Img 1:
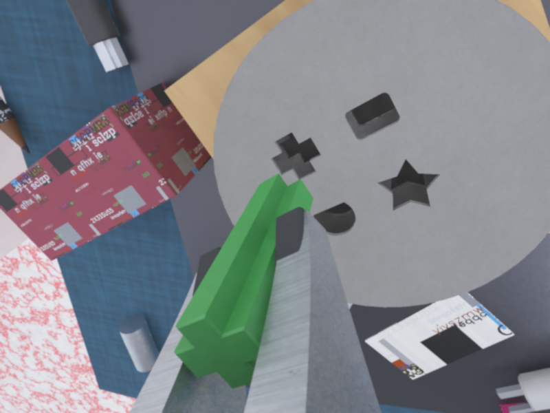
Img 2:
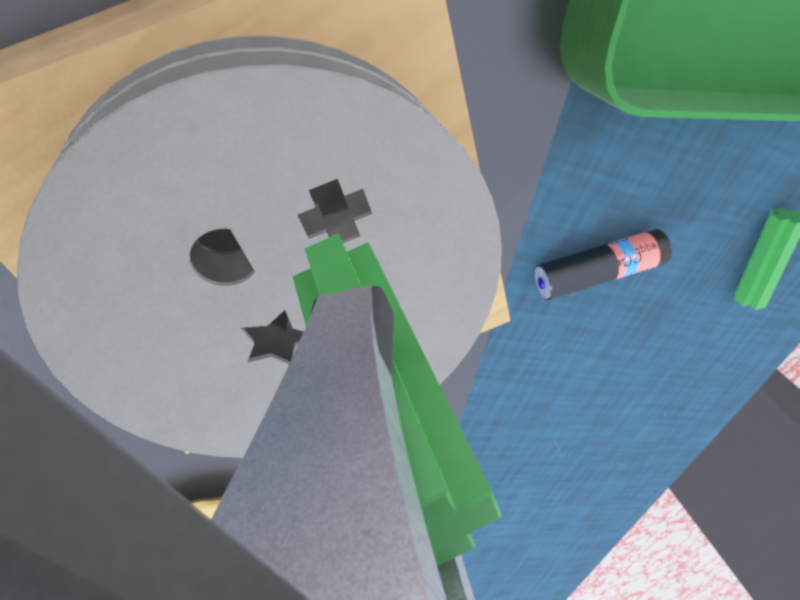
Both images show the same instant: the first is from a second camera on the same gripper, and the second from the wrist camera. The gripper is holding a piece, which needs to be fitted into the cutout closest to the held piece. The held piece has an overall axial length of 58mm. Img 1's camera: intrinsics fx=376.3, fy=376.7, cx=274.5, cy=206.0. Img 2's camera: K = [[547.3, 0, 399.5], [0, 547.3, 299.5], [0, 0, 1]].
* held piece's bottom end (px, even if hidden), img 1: (284, 199)
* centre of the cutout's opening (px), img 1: (295, 157)
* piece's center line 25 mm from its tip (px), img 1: (265, 246)
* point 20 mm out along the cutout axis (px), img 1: (284, 182)
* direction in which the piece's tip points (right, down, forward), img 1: [0.21, -0.47, 0.86]
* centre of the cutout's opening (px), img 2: (335, 214)
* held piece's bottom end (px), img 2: (336, 270)
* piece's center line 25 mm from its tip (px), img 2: (368, 354)
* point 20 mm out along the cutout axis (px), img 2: (352, 259)
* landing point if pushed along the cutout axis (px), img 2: (318, 215)
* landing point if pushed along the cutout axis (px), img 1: (297, 167)
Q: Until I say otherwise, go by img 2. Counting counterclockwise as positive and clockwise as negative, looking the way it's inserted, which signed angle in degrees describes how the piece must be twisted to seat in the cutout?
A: -2°
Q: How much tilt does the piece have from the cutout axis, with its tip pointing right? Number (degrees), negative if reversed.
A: -2
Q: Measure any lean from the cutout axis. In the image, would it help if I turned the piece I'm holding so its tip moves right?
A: Yes
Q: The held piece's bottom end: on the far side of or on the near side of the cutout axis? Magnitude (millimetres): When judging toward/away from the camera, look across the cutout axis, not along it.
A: 1.1 mm to the near side
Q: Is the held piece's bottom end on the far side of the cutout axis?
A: no
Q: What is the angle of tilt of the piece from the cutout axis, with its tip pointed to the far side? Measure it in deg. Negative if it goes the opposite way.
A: -1
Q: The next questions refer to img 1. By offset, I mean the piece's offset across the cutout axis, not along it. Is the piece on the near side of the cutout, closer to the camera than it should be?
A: No
